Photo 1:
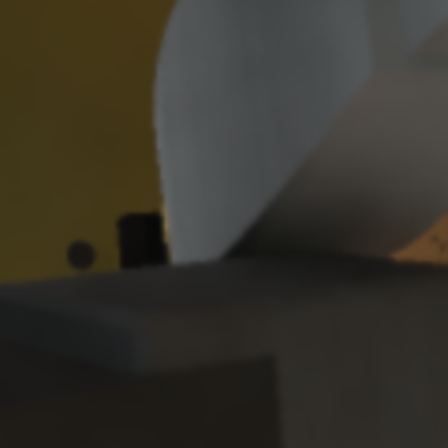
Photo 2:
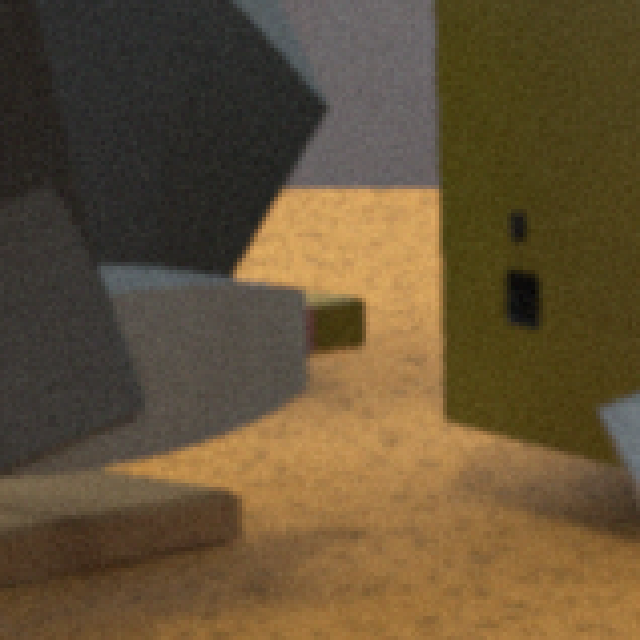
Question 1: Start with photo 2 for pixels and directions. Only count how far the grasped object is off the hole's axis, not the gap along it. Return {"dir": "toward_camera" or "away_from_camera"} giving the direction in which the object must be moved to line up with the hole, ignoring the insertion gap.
{"dir": "away_from_camera"}
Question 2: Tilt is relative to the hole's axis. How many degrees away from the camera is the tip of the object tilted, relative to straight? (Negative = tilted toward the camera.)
16°
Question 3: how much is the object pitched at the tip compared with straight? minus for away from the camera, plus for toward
-16°
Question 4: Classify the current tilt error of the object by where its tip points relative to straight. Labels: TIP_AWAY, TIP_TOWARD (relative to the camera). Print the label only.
TIP_AWAY
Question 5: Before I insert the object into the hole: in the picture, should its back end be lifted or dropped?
Lifted
